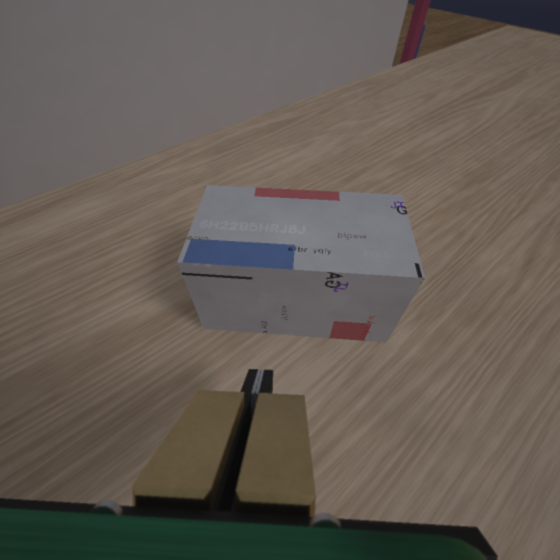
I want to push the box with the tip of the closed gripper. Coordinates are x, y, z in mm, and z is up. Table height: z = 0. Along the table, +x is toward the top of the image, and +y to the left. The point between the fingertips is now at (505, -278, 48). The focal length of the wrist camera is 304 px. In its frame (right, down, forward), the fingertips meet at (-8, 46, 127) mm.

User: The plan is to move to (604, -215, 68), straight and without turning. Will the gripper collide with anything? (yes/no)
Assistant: yes
